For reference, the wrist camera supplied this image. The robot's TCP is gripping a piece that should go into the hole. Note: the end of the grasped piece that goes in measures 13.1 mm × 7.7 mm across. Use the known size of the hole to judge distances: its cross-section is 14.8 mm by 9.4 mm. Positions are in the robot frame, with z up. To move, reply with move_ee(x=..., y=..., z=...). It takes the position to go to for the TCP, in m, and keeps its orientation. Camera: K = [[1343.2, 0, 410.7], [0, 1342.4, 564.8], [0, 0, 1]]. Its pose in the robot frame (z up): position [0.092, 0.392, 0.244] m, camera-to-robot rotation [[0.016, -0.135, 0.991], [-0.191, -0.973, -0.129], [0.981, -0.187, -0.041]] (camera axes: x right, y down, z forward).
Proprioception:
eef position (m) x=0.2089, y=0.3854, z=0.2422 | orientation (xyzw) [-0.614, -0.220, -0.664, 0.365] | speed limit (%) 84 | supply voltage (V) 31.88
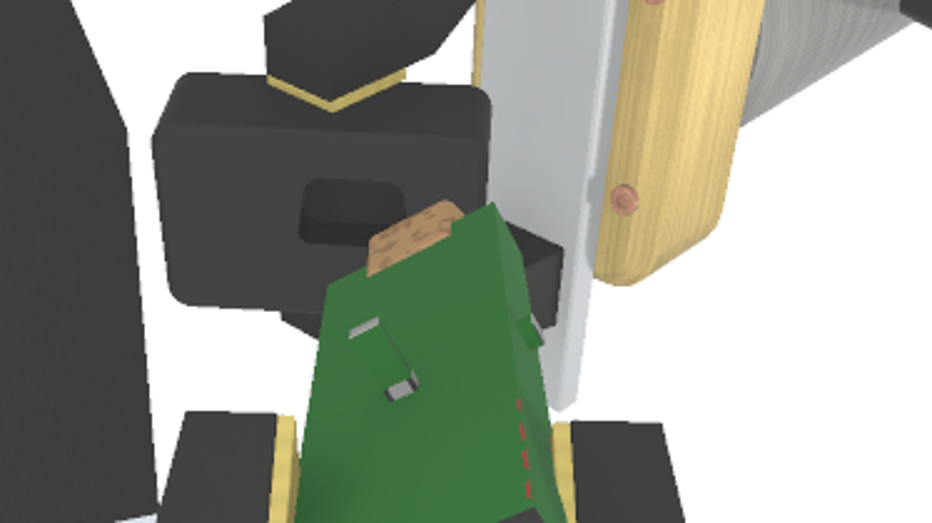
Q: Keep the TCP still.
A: move_ee(x=0.2089, y=0.3854, z=0.2422)

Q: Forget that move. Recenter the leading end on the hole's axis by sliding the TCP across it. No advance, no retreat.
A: move_ee(x=0.2147, y=0.3805, z=0.2306)
